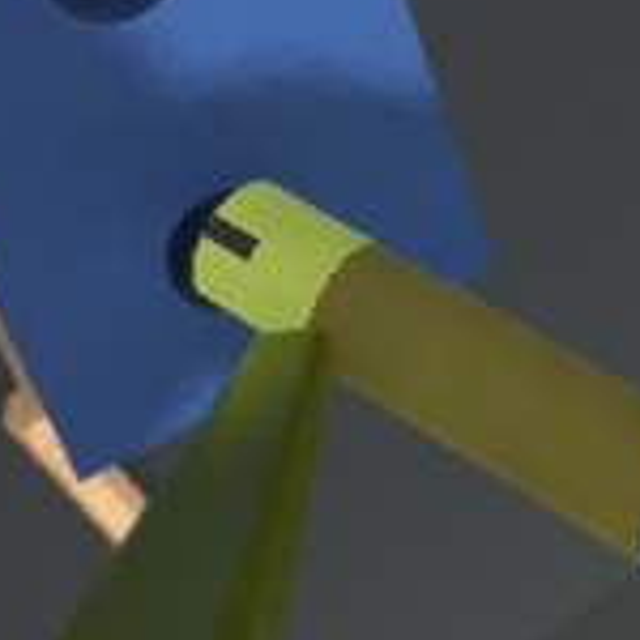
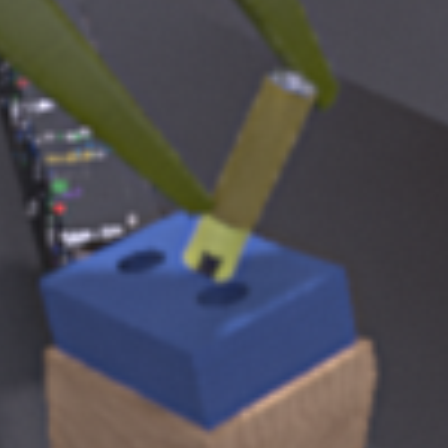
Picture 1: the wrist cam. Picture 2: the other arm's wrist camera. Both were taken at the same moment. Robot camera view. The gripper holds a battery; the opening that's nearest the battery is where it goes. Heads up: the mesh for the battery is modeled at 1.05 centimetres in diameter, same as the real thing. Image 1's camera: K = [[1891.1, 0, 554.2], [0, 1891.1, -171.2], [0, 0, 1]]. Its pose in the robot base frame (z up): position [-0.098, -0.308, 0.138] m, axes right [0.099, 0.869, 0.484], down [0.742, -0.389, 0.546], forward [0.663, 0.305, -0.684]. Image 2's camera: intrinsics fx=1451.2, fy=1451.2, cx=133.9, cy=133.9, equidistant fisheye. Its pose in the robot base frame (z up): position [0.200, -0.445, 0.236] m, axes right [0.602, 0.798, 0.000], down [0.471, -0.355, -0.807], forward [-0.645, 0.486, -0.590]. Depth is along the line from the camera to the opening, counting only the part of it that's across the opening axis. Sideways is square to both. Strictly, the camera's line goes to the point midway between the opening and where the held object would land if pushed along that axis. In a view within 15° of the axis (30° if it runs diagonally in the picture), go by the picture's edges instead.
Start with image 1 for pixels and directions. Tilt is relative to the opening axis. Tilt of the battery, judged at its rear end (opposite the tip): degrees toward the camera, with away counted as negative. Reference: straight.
-25°
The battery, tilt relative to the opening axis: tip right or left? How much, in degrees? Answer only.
23° left
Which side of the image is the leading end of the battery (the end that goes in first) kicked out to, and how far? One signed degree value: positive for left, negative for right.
23°
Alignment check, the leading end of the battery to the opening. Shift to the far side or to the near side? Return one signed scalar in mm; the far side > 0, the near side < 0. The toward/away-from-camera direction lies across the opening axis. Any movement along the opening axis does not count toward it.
4.1
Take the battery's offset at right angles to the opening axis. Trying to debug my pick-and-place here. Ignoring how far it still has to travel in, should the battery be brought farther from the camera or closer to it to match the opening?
Farther
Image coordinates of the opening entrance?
(231, 250)
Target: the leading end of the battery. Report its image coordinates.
(234, 237)
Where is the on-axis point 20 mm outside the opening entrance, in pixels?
(301, 368)
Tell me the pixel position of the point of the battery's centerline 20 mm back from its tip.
(424, 349)
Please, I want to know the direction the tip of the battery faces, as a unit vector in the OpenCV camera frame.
[-0.82, -0.34, 0.46]
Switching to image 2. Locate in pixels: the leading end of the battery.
(206, 267)
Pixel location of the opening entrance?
(222, 294)
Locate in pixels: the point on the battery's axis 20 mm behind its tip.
(245, 185)
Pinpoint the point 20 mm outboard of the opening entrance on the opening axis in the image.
(204, 207)
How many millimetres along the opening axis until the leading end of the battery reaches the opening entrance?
5.2 mm
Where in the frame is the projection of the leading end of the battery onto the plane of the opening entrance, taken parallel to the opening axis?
(211, 288)
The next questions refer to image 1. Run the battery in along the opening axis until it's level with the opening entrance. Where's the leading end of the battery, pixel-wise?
(217, 209)
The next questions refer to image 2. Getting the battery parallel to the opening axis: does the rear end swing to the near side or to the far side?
far side
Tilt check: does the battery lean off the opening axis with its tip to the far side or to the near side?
far side
